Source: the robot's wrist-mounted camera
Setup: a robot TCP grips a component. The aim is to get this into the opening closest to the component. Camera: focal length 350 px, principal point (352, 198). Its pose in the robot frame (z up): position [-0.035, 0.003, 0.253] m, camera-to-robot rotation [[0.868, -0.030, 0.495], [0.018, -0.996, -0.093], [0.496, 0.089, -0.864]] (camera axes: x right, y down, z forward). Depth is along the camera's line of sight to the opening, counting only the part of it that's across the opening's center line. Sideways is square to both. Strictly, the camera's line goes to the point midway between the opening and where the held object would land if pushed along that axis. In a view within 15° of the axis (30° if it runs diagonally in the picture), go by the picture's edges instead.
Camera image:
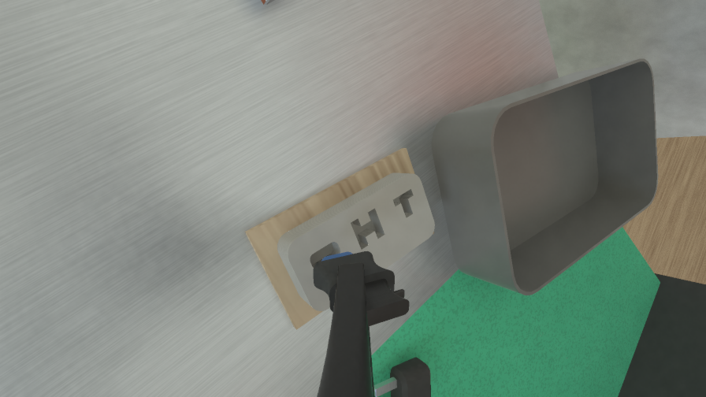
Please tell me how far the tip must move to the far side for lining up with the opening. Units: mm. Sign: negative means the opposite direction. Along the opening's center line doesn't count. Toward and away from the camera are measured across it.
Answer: -0.1
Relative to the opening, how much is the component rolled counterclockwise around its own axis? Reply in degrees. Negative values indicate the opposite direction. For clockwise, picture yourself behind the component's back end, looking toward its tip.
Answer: -18
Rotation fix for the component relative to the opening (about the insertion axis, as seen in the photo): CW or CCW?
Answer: CCW
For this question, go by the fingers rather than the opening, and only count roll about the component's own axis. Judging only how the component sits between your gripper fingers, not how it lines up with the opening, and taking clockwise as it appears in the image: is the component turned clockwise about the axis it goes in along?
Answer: Yes
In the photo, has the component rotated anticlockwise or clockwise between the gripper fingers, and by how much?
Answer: It has rotated 6° clockwise between the fingers.
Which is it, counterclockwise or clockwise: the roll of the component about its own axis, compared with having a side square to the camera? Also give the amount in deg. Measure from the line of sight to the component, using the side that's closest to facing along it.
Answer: 35° clockwise
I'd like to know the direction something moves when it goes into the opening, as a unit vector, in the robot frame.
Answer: [0.00, 0.00, -1.00]
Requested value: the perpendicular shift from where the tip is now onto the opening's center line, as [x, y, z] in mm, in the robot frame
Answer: [-0.1, 0.0, 0.0]
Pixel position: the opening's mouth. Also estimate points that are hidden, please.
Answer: (325, 255)
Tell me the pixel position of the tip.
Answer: (336, 261)
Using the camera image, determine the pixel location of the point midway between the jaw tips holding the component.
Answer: (353, 280)
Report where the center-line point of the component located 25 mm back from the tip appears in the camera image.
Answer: (356, 283)
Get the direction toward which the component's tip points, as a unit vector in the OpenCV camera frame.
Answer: [-0.42, -0.27, 0.86]
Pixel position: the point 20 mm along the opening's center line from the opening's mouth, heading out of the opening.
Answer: (341, 264)
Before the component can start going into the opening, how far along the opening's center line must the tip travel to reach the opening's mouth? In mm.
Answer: 14.4 mm
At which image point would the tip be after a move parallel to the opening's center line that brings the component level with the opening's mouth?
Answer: (325, 255)
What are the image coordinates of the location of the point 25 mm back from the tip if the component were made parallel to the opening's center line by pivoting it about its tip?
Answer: (360, 274)
